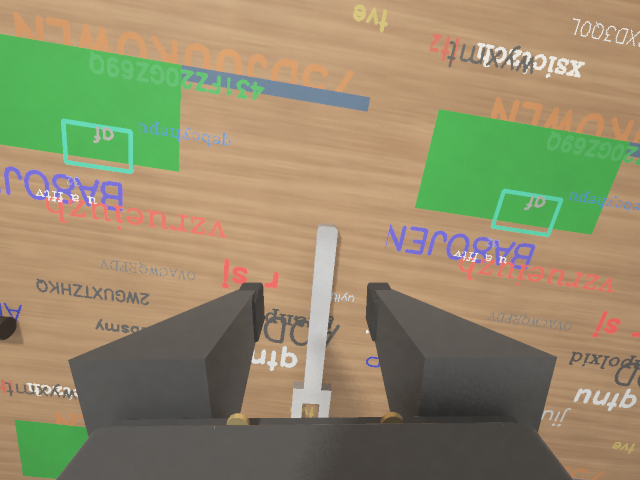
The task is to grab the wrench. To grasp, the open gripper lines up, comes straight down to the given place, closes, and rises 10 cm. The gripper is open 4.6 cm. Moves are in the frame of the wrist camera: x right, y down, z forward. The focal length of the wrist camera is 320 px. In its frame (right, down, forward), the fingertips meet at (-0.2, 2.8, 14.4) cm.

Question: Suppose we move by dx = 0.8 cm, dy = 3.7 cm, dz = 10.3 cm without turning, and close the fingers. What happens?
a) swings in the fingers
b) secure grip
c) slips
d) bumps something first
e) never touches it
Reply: b

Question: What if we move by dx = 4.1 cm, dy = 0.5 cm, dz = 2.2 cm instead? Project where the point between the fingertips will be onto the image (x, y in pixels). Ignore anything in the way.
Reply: (394, 303)

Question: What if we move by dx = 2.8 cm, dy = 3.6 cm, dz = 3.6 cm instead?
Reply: (365, 353)

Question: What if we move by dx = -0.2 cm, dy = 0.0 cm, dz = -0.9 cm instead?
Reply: (310, 305)

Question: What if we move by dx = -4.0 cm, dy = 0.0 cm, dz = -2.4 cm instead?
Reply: (207, 313)
